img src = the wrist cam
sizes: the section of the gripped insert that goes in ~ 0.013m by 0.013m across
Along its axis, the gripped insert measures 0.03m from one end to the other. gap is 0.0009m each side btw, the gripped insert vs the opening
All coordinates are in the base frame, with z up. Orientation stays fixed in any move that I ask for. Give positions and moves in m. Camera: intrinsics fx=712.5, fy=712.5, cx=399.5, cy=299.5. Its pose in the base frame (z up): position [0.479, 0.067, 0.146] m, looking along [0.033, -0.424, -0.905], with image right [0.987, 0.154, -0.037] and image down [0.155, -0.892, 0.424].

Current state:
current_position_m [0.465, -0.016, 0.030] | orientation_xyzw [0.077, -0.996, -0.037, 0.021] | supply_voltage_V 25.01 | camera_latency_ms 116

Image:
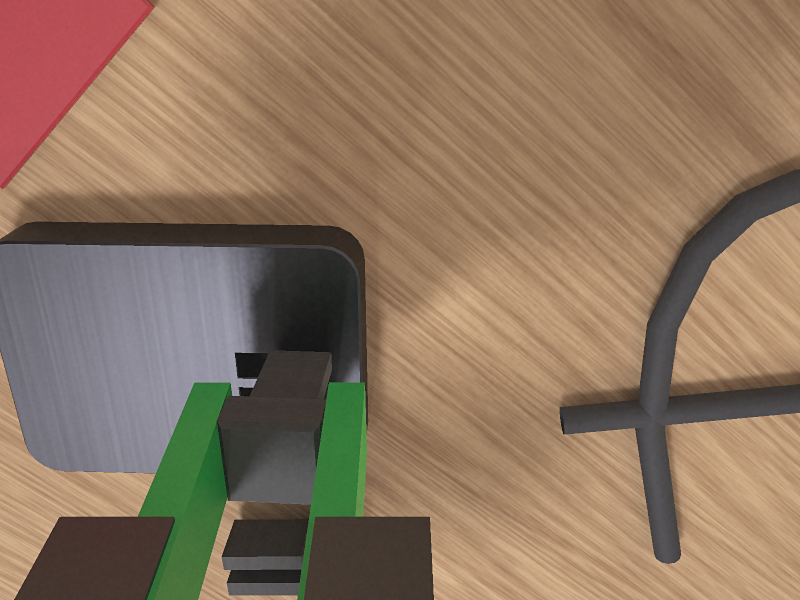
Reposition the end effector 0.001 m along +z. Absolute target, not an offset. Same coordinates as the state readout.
[0.465, -0.016, 0.031]
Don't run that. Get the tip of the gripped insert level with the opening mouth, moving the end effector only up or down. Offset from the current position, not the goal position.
[0.000, 0.000, -0.002]
